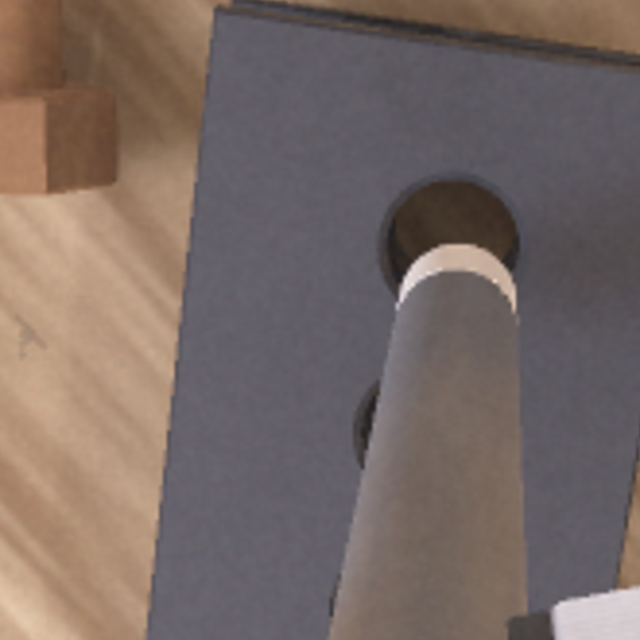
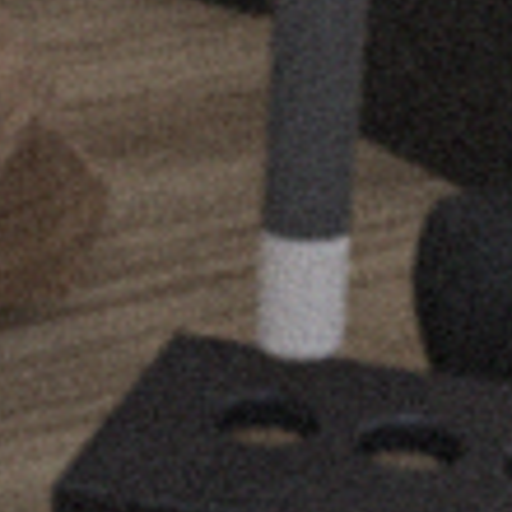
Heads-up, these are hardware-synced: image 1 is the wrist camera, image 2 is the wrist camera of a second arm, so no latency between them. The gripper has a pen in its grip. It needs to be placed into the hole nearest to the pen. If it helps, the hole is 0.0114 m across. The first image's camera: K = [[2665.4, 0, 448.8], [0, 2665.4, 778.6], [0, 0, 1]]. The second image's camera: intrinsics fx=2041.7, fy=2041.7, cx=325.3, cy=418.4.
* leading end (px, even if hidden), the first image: (458, 300)
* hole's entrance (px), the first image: (452, 248)
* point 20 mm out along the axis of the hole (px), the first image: (448, 287)
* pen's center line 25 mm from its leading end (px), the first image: (453, 358)
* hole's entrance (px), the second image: (266, 416)
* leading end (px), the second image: (298, 347)
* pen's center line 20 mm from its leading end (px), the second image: (308, 173)
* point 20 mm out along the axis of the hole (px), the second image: (276, 248)
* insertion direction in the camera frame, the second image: [-0.06, 0.89, 0.44]
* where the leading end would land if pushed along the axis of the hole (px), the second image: (294, 417)
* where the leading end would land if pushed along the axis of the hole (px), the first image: (459, 283)
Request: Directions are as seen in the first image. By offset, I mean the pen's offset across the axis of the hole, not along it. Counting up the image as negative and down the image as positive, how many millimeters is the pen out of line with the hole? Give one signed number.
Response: +3 mm
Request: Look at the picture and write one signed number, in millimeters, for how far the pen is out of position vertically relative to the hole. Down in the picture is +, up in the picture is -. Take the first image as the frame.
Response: +3 mm
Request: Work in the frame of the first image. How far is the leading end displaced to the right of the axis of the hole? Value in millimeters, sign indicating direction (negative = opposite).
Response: 1
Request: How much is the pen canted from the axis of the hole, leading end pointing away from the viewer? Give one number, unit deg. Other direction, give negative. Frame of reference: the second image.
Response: 0
